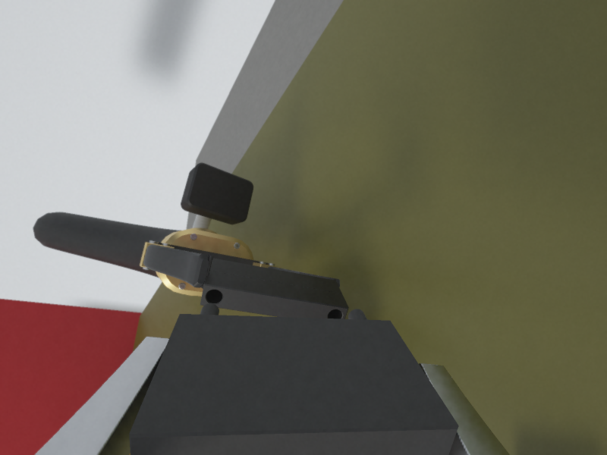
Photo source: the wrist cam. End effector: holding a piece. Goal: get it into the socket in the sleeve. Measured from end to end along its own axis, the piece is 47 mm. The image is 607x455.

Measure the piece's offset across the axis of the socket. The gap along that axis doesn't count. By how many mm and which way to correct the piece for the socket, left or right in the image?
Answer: 3 mm left
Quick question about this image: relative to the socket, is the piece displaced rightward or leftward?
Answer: It's displaced rightward.
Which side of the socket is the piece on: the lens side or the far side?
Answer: the lens side
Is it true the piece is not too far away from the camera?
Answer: Yes
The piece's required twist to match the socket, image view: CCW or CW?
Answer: CW
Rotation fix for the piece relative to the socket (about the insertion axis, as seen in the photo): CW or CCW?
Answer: CW
